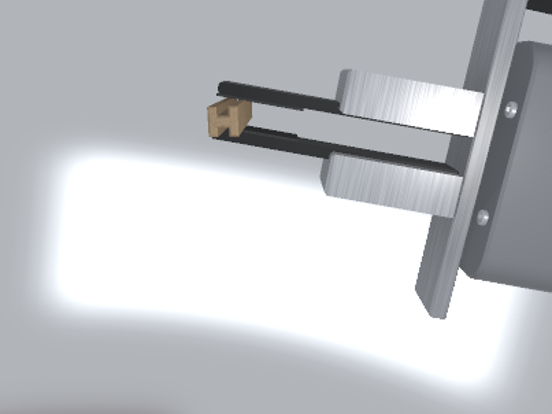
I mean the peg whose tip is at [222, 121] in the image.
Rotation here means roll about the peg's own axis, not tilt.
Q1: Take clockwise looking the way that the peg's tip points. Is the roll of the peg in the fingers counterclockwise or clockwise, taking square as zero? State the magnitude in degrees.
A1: Clockwise, 12°
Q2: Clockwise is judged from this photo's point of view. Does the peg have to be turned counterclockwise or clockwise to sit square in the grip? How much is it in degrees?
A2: Clockwise, 12°
